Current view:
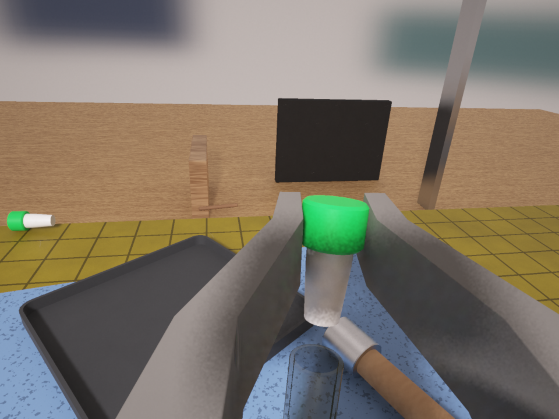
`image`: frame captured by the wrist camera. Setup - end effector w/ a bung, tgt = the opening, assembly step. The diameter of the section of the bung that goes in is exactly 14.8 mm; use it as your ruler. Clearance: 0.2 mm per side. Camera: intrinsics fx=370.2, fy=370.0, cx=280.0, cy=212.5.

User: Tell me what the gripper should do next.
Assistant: It's lined up and straight, so push it straight in.

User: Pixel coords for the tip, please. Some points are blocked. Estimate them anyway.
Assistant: [321, 317]

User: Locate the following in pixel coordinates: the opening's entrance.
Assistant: [316, 358]

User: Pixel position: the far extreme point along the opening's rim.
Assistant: [318, 346]

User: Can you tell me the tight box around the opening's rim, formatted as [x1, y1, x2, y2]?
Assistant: [294, 346, 338, 372]

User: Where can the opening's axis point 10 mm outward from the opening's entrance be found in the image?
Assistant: [319, 332]

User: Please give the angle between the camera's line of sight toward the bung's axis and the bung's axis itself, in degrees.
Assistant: 63 deg

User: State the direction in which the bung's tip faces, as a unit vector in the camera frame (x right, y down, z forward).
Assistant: [-0.09, 0.97, 0.20]

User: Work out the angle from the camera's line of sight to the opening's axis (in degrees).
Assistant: 57 deg

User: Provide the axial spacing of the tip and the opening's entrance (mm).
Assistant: 15 mm

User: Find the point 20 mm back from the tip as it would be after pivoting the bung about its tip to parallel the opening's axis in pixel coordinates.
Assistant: [328, 260]

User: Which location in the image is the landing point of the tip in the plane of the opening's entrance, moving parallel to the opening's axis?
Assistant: [316, 358]

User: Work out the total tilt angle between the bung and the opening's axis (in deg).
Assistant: 0 deg
